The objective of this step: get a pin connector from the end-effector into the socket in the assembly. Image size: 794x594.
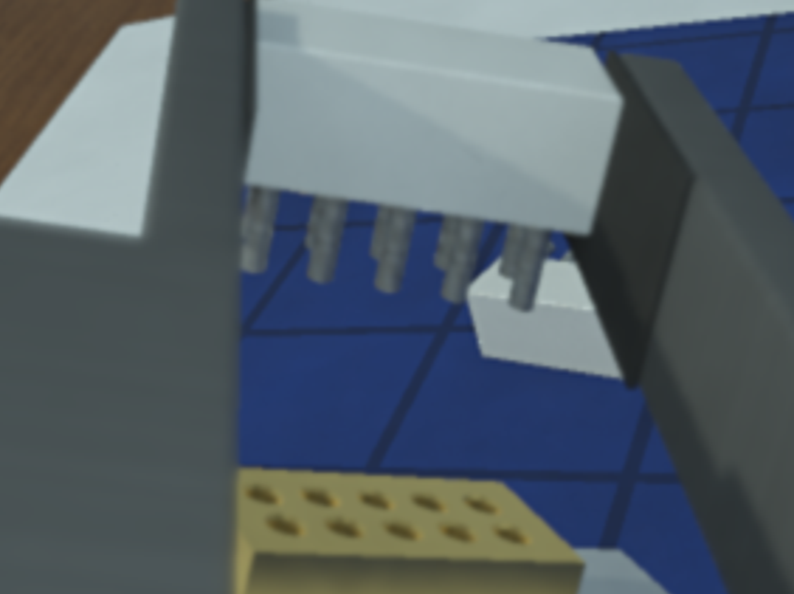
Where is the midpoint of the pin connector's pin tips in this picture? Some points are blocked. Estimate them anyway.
[384, 270]
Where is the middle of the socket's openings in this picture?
[389, 513]
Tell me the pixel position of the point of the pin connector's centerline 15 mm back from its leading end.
[408, 156]
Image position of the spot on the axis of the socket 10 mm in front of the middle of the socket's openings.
[407, 440]
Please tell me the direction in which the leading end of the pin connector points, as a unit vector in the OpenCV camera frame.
[-0.16, 0.93, 0.32]
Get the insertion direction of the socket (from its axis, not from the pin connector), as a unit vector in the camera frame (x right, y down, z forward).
[-0.22, 0.96, 0.14]
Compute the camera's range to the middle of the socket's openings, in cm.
21.4 cm
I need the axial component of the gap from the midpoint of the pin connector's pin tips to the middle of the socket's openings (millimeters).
32.5
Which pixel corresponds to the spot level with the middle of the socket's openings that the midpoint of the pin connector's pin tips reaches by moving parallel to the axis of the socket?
[323, 520]
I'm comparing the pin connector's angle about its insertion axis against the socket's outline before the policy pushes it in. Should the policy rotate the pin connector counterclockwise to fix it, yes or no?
Yes.
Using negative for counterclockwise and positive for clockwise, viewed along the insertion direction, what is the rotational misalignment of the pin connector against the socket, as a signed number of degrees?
+18.9°
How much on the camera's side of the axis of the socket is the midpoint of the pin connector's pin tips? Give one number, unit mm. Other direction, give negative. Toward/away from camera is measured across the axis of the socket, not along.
7.5
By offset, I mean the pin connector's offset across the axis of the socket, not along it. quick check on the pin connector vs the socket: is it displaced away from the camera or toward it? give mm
toward the camera, 7.5 mm
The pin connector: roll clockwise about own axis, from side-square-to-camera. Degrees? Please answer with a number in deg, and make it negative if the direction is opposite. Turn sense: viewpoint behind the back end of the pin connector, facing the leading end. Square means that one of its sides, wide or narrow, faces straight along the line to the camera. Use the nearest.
-9.6
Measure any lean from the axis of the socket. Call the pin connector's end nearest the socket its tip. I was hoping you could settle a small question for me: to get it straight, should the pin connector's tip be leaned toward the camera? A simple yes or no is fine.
Yes
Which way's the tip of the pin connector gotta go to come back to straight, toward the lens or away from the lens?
Toward
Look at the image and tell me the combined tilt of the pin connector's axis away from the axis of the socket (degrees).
11.1
